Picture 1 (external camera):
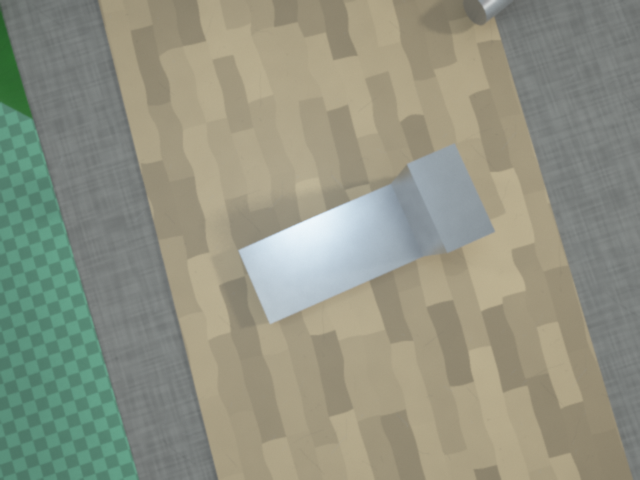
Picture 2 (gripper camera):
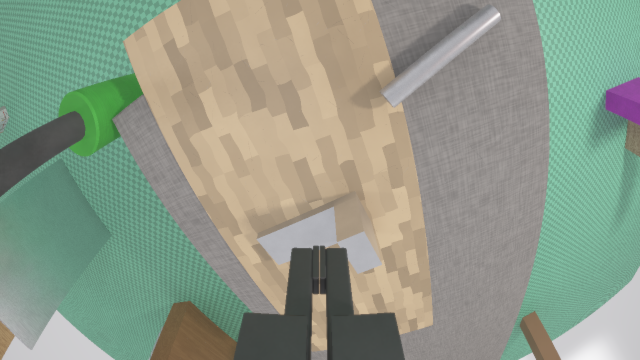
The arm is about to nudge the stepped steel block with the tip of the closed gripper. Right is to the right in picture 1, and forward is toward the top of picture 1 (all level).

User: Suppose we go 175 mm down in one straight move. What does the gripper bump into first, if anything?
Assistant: Nothing
